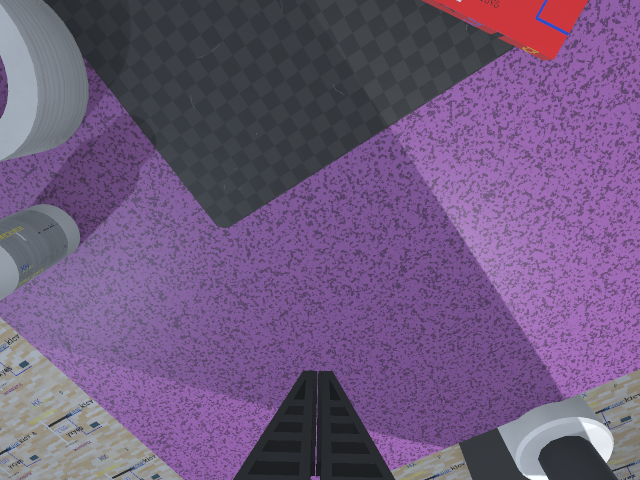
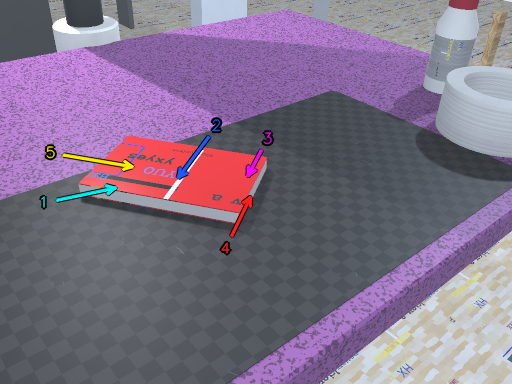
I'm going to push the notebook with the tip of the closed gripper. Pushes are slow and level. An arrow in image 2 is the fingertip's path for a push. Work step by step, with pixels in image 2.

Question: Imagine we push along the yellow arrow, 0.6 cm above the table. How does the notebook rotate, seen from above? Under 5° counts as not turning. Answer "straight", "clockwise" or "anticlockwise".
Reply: Center of mass: (178, 175)
Path: (64, 155) to (132, 166)
The line of the push goes through the center of mass.
That leaves almost no lever to turn it.
Answer: straight
